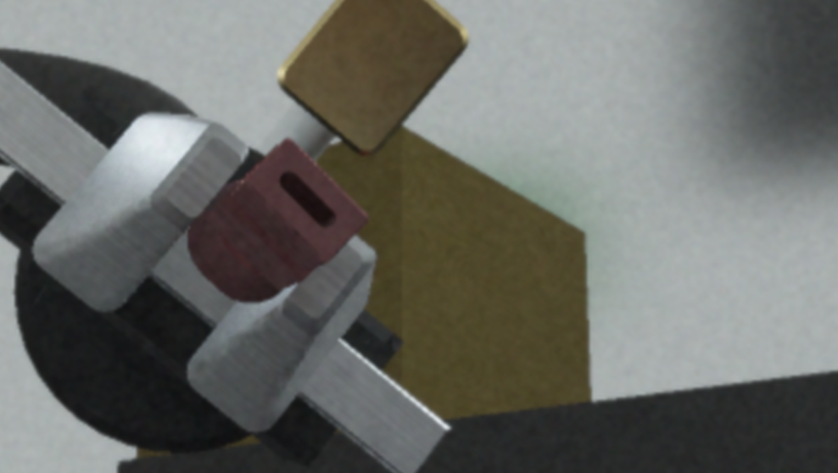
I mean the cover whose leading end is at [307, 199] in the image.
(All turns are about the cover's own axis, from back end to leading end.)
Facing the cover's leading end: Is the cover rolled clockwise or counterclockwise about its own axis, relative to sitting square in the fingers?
Clockwise
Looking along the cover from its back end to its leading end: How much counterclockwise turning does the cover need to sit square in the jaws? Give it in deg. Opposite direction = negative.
-5
